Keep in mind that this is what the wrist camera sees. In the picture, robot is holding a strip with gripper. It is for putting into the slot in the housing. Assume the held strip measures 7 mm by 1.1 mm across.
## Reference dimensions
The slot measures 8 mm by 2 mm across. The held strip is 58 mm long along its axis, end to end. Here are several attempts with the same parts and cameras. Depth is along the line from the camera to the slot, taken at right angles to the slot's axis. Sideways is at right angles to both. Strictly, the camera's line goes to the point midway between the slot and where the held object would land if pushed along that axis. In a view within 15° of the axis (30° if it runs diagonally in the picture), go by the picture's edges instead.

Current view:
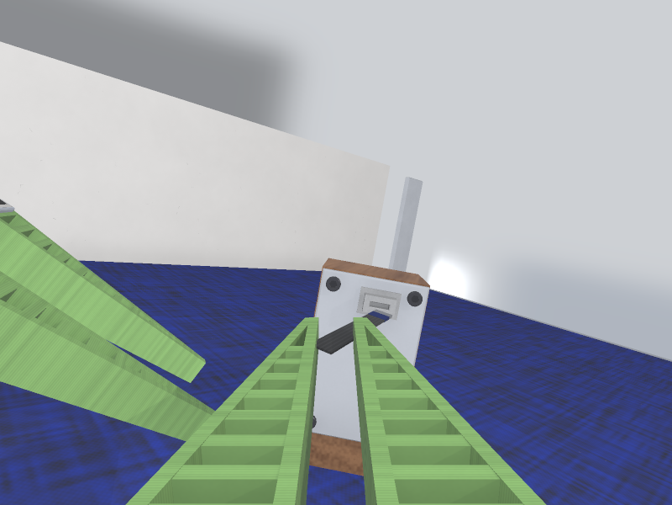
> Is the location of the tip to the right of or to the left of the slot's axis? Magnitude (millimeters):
right, 2 mm

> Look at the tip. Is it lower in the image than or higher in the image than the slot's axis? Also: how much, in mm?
lower, 2 mm

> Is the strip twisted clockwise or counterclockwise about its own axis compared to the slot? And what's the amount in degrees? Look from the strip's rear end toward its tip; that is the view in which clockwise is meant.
clockwise, 4°

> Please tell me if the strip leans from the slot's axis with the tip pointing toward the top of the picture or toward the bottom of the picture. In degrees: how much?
down, 2°

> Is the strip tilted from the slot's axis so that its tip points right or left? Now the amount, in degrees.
right, 21°
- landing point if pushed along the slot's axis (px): (383, 311)

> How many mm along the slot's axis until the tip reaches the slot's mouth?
Unclear when looking along the axis: about 0 to 16 mm. A look from the side would help.

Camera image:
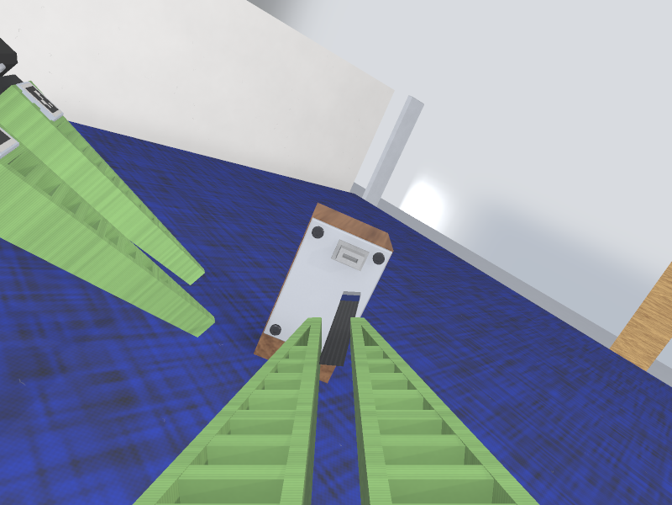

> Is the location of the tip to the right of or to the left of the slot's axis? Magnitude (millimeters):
right, 1 mm

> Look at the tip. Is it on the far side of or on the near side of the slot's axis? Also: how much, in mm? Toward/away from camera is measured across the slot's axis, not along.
near side, 1 mm

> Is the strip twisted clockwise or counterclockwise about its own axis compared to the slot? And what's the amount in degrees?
counterclockwise, 23°

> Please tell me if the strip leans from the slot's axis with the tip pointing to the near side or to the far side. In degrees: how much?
far side, 3°

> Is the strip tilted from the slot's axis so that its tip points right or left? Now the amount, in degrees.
right, 6°
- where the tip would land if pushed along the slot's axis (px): (352, 256)
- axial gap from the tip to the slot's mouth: 49 mm

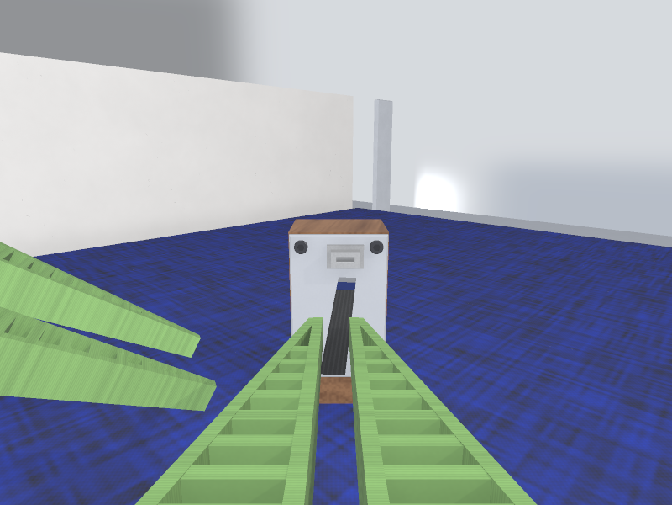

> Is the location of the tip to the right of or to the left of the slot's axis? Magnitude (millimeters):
0 mm

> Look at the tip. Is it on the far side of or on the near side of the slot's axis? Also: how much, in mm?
far side, 2 mm

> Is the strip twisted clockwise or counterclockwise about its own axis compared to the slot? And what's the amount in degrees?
0°

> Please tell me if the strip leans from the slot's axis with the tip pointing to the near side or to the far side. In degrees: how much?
near side, 9°

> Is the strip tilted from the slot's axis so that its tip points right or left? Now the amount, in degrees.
right, 6°
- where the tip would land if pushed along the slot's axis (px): (346, 264)

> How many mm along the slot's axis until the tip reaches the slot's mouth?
Unclear when looking along the axis: about 14 to 35 mm. A look from the side would help.

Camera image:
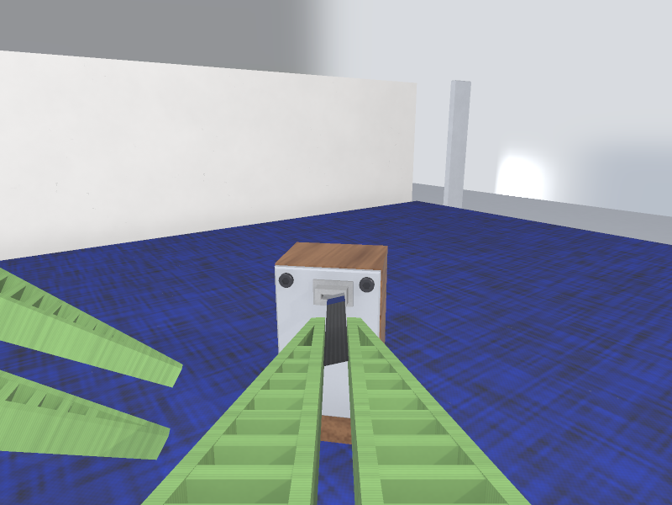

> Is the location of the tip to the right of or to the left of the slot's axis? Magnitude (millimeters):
right, 2 mm

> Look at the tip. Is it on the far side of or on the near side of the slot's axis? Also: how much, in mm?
near side, 3 mm

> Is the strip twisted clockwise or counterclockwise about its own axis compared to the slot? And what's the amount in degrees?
counterclockwise, 13°

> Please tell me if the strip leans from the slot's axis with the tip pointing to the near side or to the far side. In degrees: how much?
far side, 7°

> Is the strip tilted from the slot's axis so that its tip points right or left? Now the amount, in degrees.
left, 8°
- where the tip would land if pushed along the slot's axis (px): (336, 293)
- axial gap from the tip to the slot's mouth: 2 mm

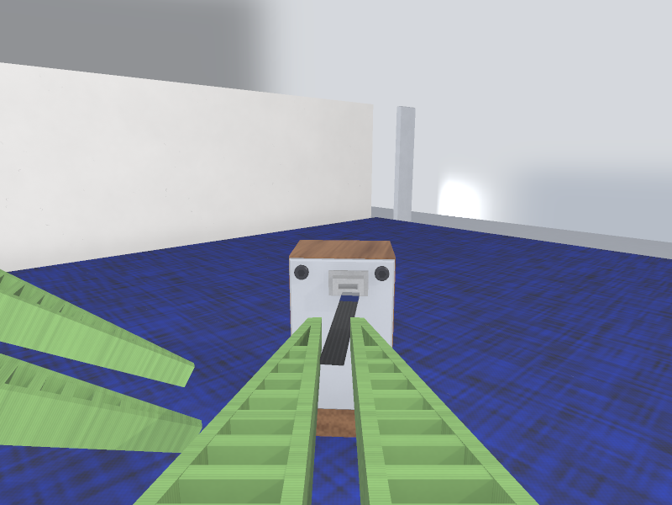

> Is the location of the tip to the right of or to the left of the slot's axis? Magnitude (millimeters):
right, 1 mm

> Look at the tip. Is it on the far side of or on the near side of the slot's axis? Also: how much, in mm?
0 mm

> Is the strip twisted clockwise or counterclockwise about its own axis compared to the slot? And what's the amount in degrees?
0°

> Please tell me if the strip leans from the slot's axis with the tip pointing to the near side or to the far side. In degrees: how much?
near side, 1°

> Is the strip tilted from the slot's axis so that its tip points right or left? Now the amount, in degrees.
right, 4°
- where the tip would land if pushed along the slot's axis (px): (351, 287)
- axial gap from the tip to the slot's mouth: 8 mm

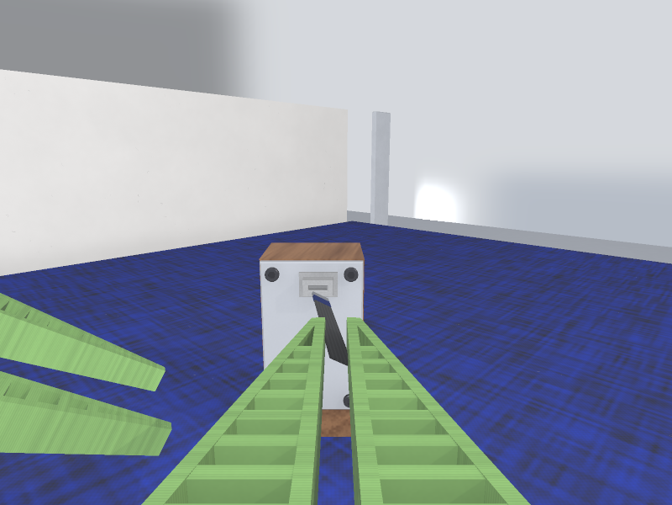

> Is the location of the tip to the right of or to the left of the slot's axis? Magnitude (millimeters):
right, 1 mm

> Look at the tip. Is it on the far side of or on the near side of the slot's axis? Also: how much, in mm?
0 mm

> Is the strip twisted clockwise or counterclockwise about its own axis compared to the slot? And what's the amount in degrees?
clockwise, 28°

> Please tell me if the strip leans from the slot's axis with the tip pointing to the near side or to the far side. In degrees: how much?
far side, 1°

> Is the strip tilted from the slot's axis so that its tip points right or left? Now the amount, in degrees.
left, 8°
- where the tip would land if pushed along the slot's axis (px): (320, 288)
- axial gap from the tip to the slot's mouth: 11 mm
